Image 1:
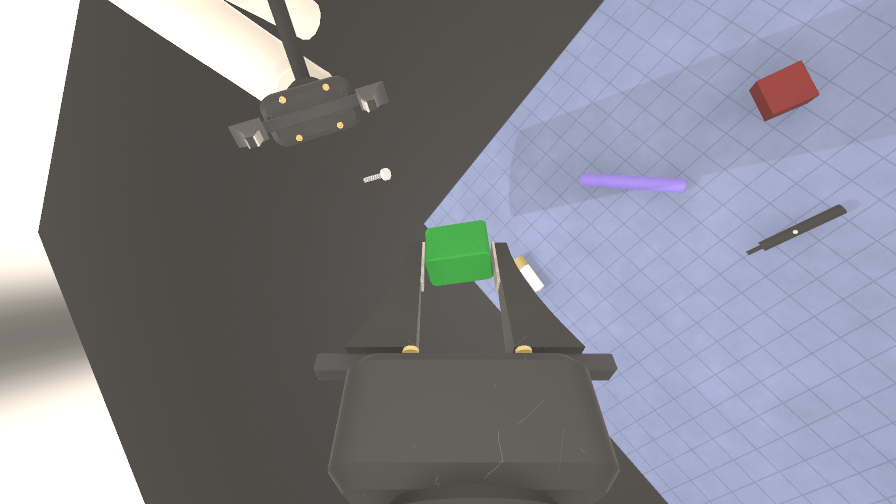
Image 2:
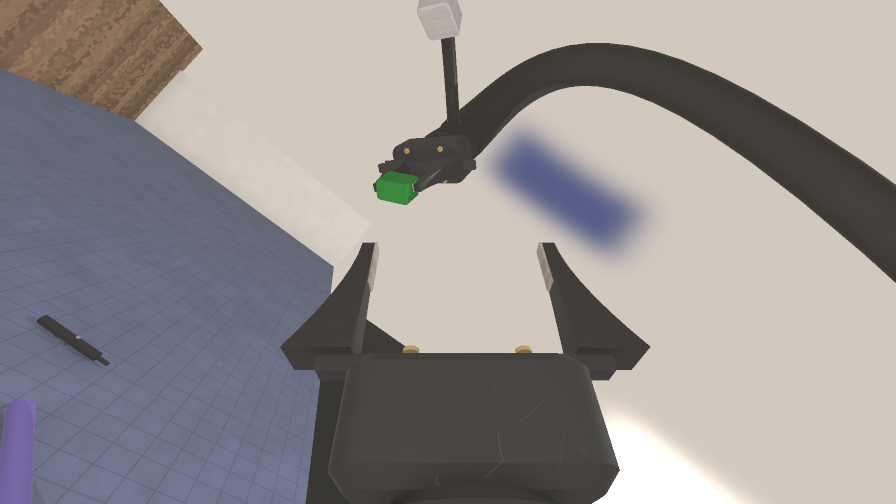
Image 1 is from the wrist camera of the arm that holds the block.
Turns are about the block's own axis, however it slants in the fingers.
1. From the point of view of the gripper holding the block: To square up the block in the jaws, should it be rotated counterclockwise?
No
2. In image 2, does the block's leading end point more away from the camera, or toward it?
Toward
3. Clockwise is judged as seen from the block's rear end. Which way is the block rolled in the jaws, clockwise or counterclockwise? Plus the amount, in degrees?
12 degrees counterclockwise
